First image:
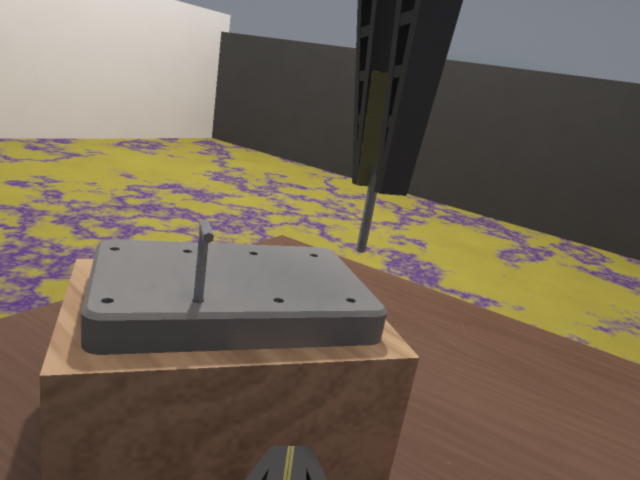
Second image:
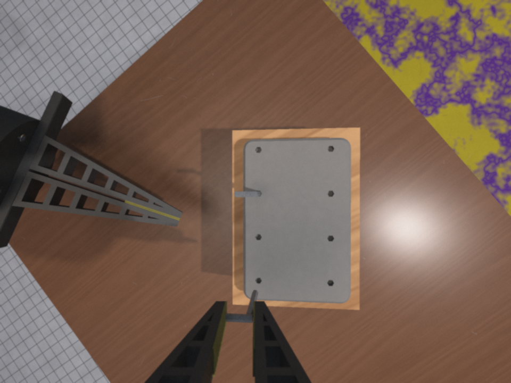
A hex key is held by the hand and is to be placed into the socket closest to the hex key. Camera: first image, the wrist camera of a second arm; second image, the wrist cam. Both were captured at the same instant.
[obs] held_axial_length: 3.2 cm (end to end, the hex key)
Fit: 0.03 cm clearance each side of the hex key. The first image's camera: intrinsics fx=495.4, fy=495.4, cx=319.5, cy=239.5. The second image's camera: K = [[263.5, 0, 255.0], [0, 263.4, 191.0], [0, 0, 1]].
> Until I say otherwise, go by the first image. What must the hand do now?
It's lined up and straight, so guide it straight in.
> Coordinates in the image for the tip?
(360, 251)
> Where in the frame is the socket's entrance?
(350, 300)
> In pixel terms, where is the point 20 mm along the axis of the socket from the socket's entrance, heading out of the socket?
(360, 250)
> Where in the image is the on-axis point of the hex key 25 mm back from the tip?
(373, 184)
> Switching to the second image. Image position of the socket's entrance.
(258, 280)
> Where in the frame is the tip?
(255, 292)
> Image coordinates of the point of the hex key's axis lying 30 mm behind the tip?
(248, 318)
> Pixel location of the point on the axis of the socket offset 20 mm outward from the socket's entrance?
(255, 292)
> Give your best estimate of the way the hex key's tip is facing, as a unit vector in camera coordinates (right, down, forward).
[0.10, -0.01, 1.00]
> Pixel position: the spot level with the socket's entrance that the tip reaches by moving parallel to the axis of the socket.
(258, 280)
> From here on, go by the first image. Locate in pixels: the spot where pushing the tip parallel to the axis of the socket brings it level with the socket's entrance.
(350, 300)
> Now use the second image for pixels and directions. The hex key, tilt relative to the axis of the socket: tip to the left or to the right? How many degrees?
0 degrees
